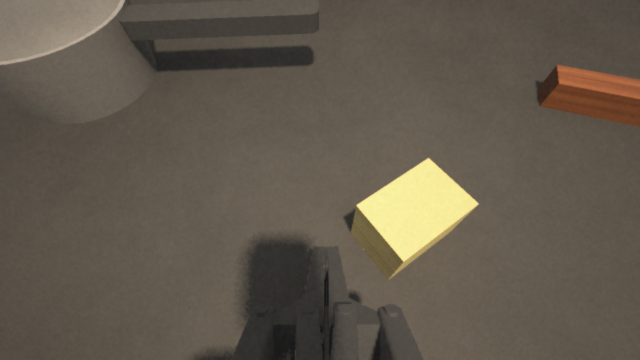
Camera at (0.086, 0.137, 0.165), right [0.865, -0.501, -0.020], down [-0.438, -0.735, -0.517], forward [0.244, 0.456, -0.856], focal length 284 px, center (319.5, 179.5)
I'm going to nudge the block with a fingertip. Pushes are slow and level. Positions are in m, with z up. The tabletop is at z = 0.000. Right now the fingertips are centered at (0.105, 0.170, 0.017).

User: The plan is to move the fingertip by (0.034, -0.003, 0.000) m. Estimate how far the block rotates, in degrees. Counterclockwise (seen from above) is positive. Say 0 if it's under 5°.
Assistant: 0

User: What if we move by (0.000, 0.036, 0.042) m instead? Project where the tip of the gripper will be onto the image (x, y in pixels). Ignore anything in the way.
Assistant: (284, 169)
